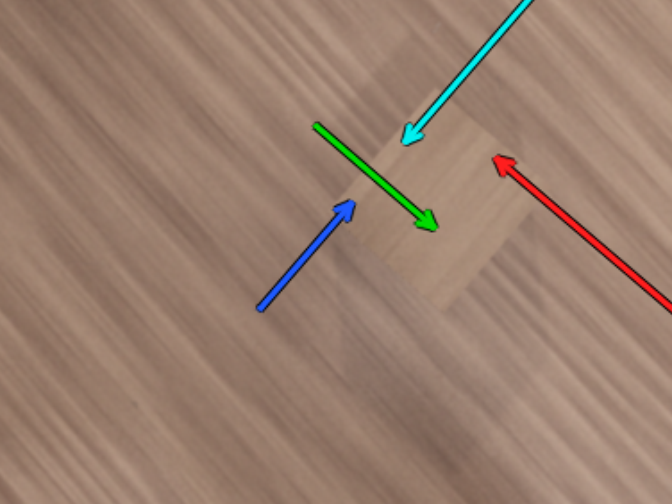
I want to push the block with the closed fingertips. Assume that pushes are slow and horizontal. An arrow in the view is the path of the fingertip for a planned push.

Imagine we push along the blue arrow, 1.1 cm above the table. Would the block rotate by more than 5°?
Yes
